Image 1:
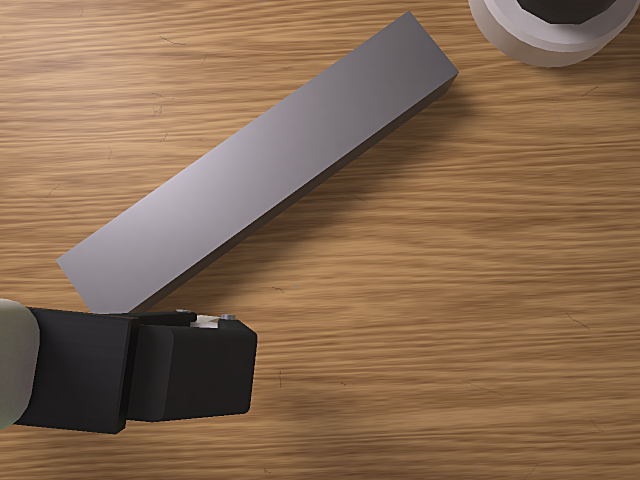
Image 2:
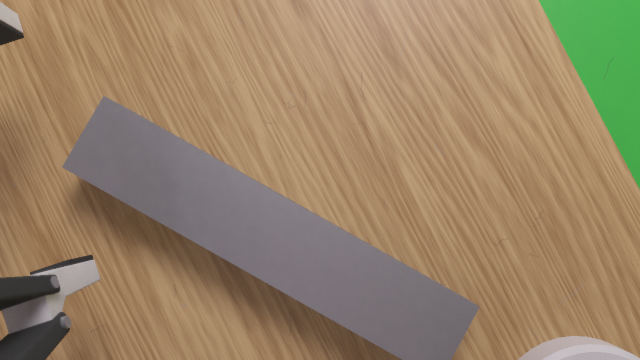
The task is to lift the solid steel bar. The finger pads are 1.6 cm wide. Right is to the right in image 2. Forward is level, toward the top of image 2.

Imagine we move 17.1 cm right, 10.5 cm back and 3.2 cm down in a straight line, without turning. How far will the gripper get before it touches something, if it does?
About 16.3 cm
